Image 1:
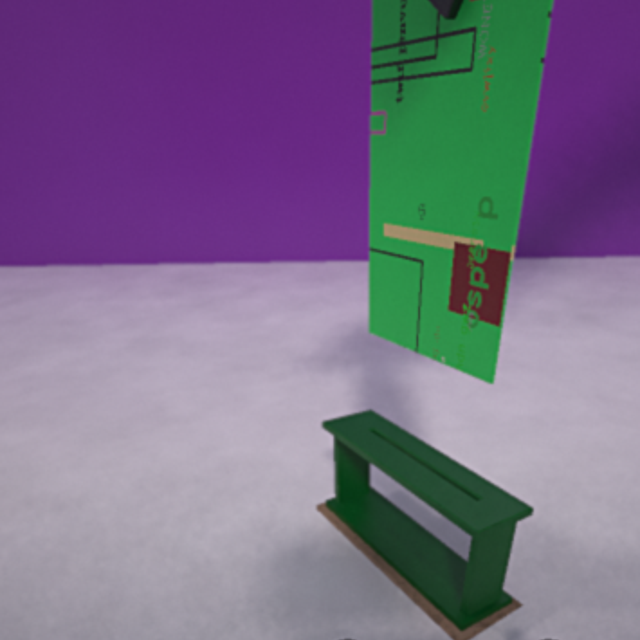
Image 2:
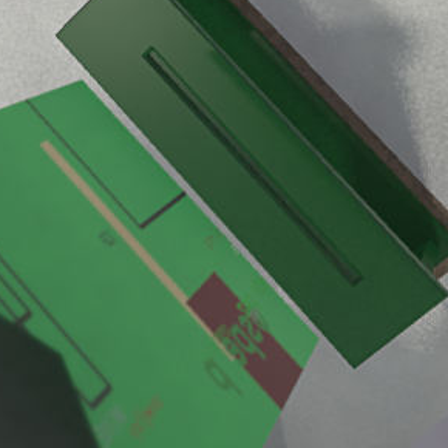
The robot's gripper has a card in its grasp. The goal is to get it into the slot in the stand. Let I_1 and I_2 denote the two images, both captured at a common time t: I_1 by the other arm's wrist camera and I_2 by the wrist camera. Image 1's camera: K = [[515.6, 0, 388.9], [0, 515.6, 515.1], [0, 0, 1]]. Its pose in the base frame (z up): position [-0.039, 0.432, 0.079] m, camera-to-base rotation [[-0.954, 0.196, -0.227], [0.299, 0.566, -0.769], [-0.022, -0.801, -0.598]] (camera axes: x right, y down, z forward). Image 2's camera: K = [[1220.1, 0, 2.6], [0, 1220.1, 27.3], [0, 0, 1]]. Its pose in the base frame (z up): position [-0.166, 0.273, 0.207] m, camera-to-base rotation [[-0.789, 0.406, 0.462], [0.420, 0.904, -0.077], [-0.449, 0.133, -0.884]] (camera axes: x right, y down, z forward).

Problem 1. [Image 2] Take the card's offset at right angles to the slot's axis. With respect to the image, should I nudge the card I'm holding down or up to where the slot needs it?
up
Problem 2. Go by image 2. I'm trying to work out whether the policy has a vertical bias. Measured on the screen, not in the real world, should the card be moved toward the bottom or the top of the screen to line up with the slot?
Top
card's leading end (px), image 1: (423, 355)
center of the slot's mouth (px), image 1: (419, 460)
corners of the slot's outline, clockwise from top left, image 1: (370, 430), (374, 429), (479, 496), (475, 498)
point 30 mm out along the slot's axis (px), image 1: (426, 367)
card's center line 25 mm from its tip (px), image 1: (430, 257)
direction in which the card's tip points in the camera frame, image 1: [-0.04, 0.82, 0.56]
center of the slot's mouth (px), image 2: (249, 163)
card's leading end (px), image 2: (195, 206)
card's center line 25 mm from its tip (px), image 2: (148, 246)
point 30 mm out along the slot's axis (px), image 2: (208, 198)
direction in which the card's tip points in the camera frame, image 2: [0.40, -0.09, 0.91]
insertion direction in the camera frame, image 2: [0.40, -0.09, 0.91]
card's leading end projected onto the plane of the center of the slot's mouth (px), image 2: (243, 166)
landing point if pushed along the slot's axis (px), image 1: (415, 460)
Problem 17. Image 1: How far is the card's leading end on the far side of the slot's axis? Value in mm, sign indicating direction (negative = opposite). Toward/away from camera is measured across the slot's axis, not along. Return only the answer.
-1
